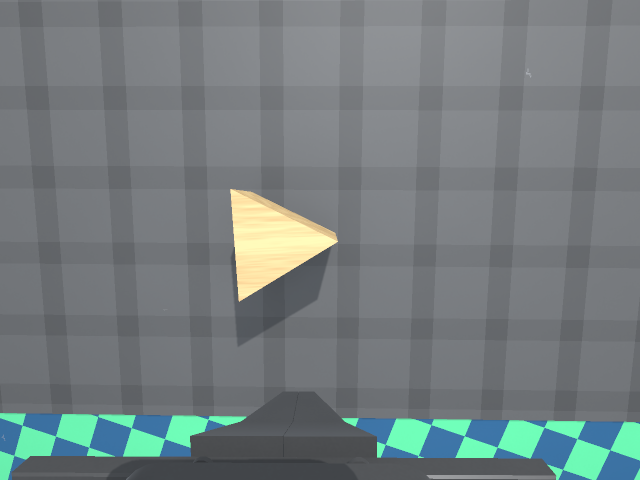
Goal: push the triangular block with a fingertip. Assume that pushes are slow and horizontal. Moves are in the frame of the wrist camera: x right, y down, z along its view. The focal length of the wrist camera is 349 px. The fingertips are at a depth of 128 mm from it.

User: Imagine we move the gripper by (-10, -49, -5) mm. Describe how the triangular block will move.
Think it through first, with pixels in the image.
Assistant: The push goes from (298, 395) to (270, 262).
In the image, it goes mostly up.
The center of mass is at (276, 239).
The push's line passes left of the center of mass.
Pushing up, left of the center of mass, turns it clockwise.
Answer: It slides, and turns clockwise by about 30° (seen from above).
